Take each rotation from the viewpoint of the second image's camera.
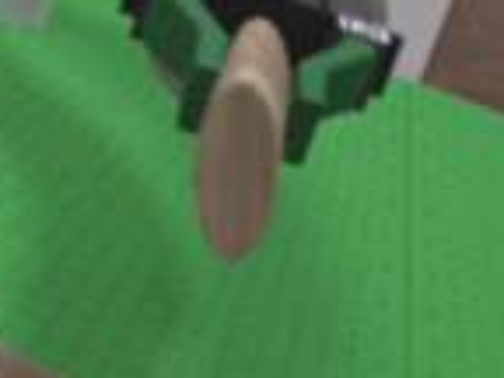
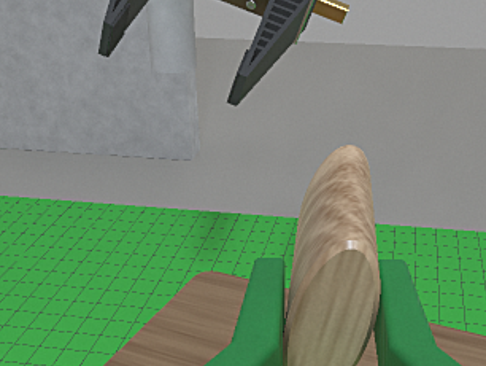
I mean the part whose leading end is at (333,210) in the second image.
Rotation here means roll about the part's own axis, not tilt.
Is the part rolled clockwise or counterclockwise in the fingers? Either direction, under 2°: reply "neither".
clockwise
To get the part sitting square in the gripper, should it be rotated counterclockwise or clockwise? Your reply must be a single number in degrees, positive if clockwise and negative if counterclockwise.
-14
